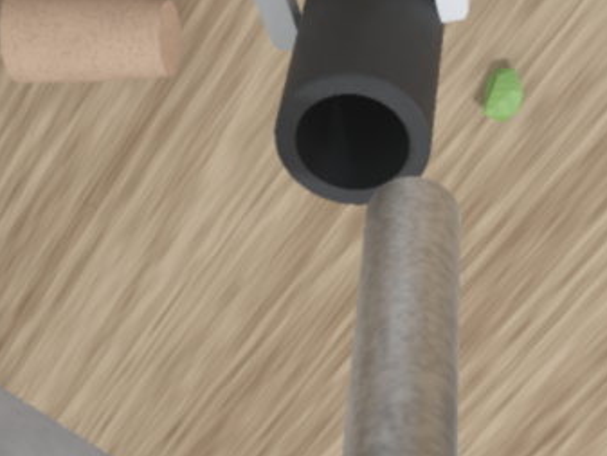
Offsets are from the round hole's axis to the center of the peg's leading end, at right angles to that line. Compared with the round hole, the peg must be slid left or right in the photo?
Left

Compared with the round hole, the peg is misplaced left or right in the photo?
Right

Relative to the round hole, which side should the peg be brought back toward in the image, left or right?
Left

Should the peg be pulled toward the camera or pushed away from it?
pushed

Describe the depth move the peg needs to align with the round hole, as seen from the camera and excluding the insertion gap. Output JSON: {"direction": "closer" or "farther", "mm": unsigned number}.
{"direction": "farther", "mm": 1}

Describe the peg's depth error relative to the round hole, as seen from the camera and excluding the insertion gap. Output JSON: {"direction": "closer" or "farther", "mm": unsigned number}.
{"direction": "closer", "mm": 1}

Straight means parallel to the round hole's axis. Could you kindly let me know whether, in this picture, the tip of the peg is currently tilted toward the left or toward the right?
The tip is tilted toward the left.

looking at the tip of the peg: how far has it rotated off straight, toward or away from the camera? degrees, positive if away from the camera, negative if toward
+5°

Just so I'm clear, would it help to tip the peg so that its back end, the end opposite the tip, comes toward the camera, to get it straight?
No

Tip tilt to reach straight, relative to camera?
5° toward the camera.
